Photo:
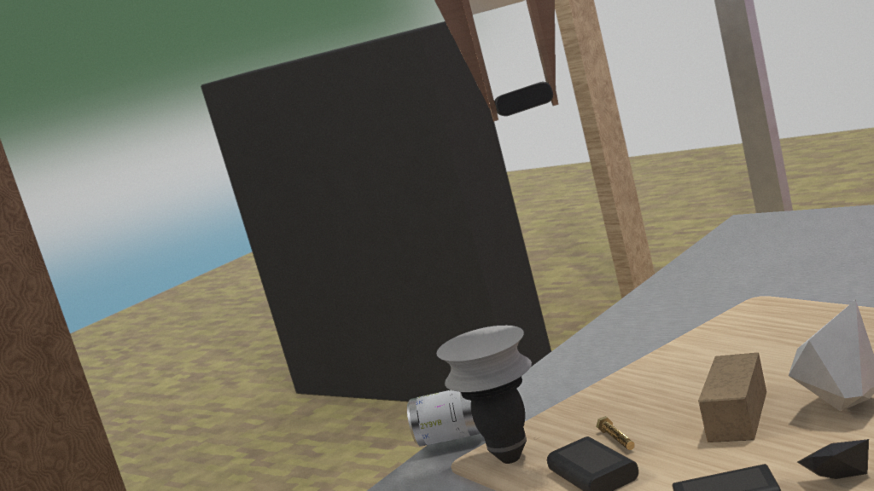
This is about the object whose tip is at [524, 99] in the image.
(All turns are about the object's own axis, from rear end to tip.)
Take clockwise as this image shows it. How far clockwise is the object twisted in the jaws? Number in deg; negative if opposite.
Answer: -4

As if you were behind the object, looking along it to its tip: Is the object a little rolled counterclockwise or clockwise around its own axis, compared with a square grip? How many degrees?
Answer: clockwise, 4°

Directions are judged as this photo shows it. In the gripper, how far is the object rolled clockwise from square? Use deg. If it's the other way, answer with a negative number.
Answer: -4
